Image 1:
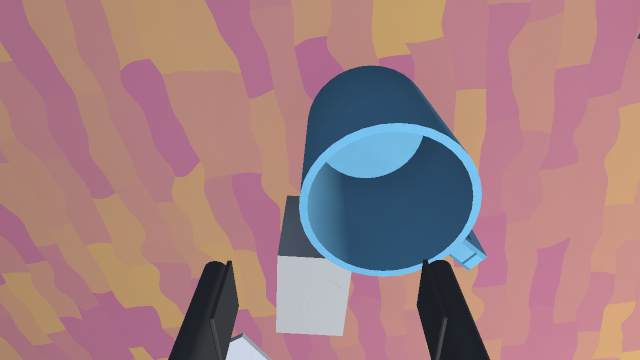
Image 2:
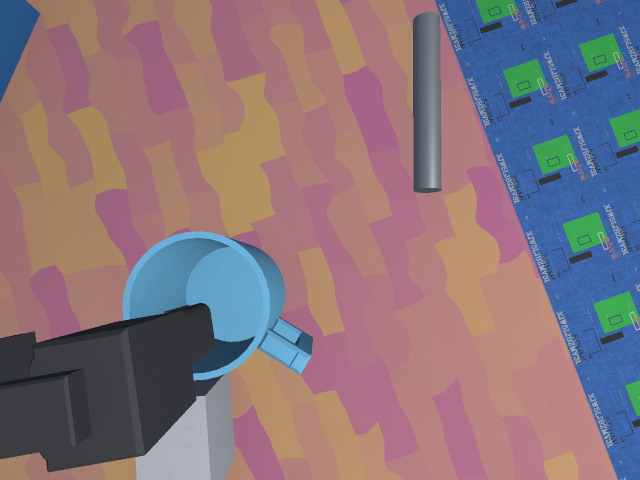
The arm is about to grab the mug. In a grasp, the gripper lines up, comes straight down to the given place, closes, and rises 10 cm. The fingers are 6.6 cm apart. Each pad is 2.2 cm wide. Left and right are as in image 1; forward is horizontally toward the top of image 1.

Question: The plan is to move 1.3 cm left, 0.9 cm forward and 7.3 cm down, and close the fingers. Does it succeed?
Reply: Yes
